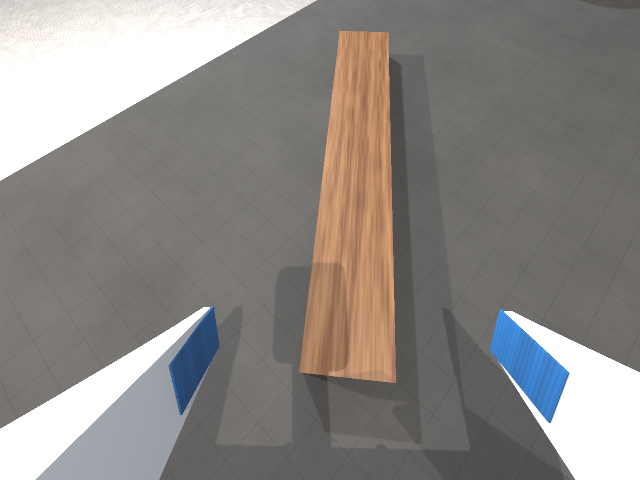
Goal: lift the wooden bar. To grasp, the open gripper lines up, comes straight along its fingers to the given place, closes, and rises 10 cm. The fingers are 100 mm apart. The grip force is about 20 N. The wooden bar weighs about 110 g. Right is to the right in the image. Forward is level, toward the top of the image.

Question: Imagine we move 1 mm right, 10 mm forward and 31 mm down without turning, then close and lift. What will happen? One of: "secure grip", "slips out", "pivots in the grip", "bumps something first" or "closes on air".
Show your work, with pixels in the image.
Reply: Open fingertips: [246, 314] and [454, 316]
Their height above the table: 11 mm
Way in: clear.
The fingers overlap it by 17 mm from their tips.
Width at the pads: 42 mm
Once gripped, the pads press on it about 5° from head-on.
Weight: about 110 g
Center of mass: [356, 156]
The pads can hold that.
Answer: secure grip

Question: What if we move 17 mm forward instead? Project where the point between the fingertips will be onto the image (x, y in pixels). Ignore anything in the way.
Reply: [351, 283]

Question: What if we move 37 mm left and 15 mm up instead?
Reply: [240, 321]

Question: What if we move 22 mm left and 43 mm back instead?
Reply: [285, 479]

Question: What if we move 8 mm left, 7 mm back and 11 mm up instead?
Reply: [333, 346]
